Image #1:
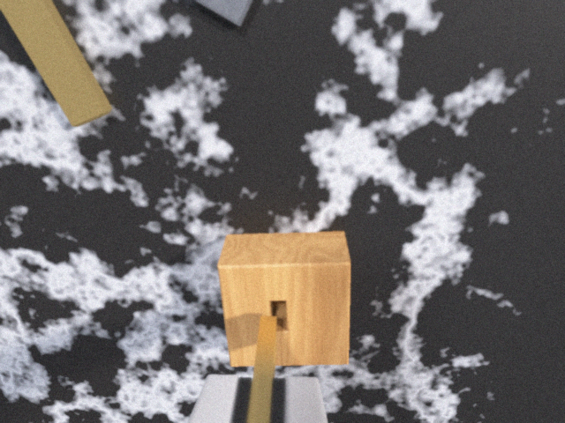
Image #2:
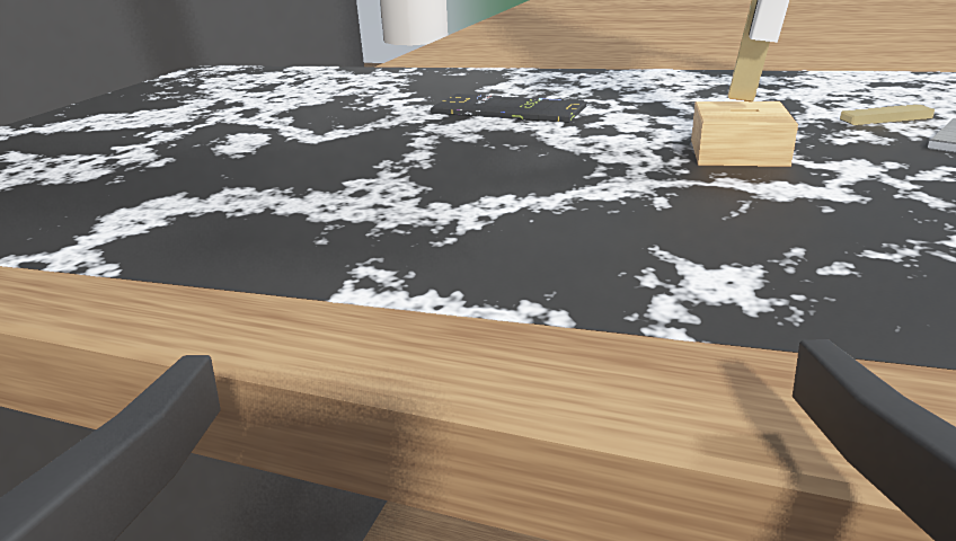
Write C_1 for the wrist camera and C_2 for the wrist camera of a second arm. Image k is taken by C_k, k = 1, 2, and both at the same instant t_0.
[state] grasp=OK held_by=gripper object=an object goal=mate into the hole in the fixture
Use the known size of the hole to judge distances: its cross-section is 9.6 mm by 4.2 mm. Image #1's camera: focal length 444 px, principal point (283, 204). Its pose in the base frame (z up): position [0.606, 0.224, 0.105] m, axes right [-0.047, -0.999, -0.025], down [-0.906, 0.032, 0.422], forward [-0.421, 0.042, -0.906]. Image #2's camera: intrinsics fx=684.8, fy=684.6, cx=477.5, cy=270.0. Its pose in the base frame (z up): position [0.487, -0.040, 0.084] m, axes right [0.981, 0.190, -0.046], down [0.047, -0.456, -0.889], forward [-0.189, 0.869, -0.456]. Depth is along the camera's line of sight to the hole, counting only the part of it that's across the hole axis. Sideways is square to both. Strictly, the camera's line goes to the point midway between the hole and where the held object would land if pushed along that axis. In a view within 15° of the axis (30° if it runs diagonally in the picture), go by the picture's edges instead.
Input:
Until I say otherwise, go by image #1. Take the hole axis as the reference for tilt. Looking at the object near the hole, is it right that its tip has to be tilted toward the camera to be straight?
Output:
Yes
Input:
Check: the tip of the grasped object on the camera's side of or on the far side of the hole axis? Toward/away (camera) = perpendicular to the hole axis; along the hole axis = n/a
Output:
far side
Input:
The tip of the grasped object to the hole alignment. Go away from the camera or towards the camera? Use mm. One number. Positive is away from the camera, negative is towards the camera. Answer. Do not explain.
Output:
-1.8
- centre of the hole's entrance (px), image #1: (278, 316)
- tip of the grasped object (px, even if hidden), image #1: (268, 331)
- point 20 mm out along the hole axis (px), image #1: (275, 378)
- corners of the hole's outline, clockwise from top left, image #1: (268, 301), (285, 301), (287, 331), (271, 332)
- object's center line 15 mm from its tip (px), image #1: (265, 371)
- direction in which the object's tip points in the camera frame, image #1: [0.02, -0.31, 0.95]
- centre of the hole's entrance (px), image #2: (744, 110)
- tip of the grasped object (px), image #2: (740, 99)
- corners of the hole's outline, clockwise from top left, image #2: (730, 108), (757, 108), (759, 111), (731, 111)
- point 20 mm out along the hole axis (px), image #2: (751, 55)
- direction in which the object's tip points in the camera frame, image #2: [-0.07, 0.87, 0.48]
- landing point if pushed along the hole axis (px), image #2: (739, 108)
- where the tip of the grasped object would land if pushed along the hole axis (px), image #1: (269, 322)
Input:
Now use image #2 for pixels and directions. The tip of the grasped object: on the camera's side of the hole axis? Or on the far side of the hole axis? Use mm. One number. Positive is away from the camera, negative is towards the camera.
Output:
+2.0
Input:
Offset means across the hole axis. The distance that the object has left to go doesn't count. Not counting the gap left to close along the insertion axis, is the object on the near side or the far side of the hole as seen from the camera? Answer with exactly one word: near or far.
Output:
far
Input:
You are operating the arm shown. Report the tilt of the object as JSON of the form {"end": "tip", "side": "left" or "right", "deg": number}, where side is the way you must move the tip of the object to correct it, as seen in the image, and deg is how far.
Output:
{"end": "tip", "side": "right", "deg": 7}
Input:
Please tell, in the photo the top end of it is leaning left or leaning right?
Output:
right
